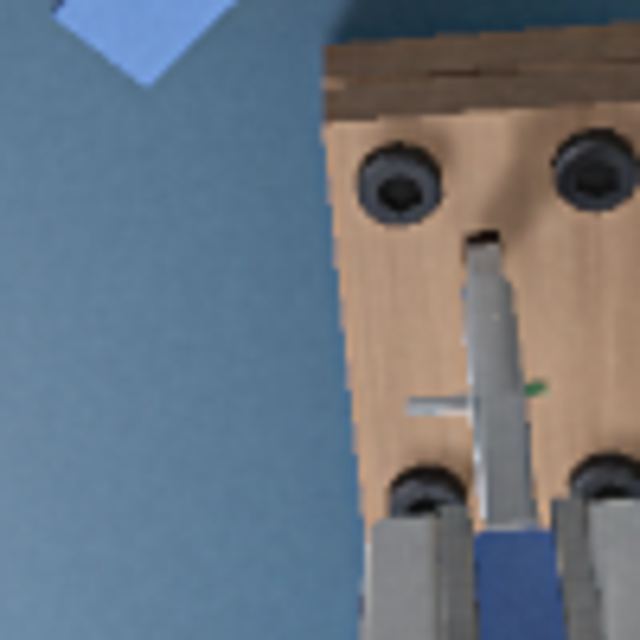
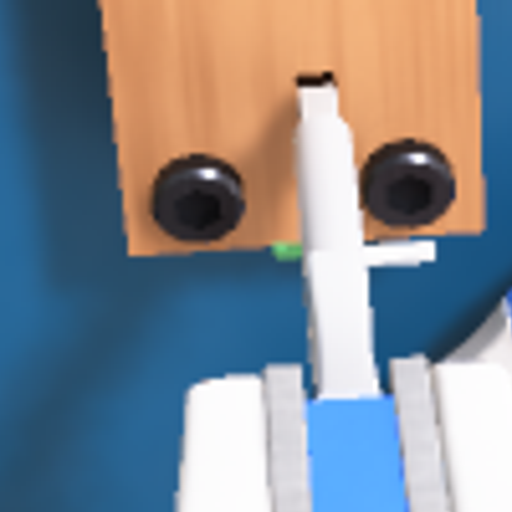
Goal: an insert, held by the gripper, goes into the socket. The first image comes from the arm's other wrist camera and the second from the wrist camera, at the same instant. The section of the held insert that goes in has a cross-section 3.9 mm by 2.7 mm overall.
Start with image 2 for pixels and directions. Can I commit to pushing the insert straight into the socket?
Yes. It's lined up and straight, so push it straight in.

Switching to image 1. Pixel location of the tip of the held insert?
(484, 264)

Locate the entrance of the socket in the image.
(483, 253)

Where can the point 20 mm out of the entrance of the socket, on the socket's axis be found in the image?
(500, 426)

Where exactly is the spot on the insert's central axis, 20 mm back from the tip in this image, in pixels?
(502, 441)

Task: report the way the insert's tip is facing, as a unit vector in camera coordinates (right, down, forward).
[-0.02, -0.41, 0.91]

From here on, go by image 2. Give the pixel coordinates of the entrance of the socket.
(317, 97)

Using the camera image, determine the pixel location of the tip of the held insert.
(318, 108)

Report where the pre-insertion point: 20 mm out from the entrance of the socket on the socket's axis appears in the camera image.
(336, 290)

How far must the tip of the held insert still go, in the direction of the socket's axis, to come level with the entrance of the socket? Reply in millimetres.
1.4 mm

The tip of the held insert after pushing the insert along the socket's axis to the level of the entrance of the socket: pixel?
(316, 96)

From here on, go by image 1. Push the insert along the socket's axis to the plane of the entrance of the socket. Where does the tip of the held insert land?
(483, 253)
